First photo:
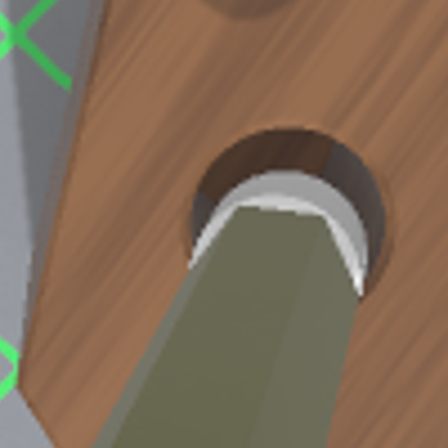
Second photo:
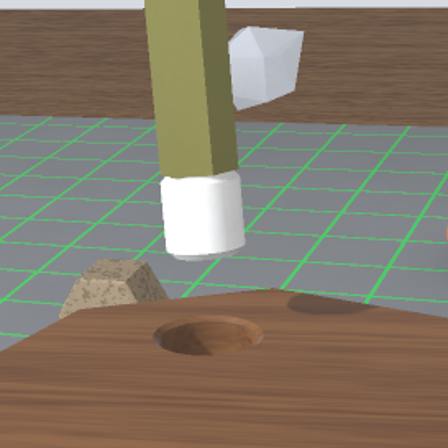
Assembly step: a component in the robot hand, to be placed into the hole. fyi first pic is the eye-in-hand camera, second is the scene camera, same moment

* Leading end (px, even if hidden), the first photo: (286, 249)
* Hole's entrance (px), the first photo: (288, 225)
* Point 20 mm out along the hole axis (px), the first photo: (311, 287)
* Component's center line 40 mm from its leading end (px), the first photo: (229, 398)
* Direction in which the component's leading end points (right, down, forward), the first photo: [0.14, -0.11, 0.98]
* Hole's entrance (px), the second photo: (208, 334)
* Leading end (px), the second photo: (206, 253)
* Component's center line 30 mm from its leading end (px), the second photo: (186, 27)
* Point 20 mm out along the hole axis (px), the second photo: (203, 192)
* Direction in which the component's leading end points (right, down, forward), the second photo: [0.11, 0.97, 0.21]
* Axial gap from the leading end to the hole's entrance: 11.2 mm
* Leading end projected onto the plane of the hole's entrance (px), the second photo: (209, 331)
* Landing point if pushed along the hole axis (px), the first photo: (275, 216)
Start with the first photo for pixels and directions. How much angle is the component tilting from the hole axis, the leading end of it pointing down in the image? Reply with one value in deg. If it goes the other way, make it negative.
1
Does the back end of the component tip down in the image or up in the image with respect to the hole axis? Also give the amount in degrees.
Up, 1°
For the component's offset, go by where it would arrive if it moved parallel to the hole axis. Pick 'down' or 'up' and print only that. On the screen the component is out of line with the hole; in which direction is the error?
up
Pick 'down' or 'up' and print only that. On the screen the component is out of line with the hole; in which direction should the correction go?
down
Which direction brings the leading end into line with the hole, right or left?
Right
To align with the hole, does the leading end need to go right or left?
Right
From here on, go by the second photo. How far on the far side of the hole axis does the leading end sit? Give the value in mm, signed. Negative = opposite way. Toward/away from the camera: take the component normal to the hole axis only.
1.1
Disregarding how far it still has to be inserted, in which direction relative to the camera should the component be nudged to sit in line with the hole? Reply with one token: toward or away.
toward
